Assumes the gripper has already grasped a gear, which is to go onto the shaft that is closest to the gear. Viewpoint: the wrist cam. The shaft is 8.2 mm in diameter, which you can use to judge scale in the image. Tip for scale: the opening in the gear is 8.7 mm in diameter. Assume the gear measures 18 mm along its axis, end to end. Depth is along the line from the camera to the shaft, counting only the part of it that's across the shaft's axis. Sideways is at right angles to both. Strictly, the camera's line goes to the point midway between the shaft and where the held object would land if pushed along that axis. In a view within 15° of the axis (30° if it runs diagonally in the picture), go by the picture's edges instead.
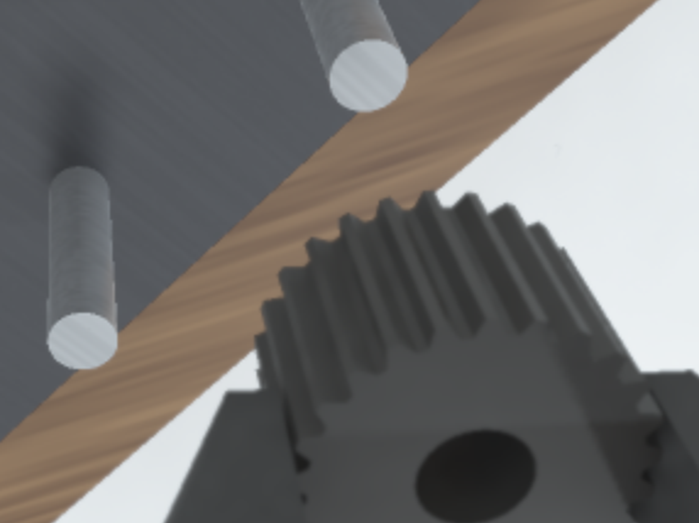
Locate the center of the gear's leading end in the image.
(417, 336)
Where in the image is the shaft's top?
(368, 76)
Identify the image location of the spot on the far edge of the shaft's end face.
(380, 108)
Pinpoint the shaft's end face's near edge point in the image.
(356, 43)
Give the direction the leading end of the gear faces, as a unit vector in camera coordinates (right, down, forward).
[-0.06, -0.54, 0.84]
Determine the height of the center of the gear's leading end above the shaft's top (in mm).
43.1 mm
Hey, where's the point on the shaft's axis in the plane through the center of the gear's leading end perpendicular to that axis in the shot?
(462, 309)
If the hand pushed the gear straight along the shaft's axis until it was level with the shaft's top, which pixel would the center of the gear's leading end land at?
(334, 99)
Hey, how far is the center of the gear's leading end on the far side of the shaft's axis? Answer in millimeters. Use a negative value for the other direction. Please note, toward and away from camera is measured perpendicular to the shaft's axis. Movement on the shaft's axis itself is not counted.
+1.1
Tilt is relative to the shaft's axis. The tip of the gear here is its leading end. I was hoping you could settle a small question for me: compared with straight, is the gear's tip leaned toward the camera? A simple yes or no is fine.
No
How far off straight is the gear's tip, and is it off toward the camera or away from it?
2°, away from the camera
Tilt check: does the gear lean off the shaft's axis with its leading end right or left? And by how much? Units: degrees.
left, 2 degrees
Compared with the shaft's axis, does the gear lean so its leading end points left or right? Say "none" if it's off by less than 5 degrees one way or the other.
none
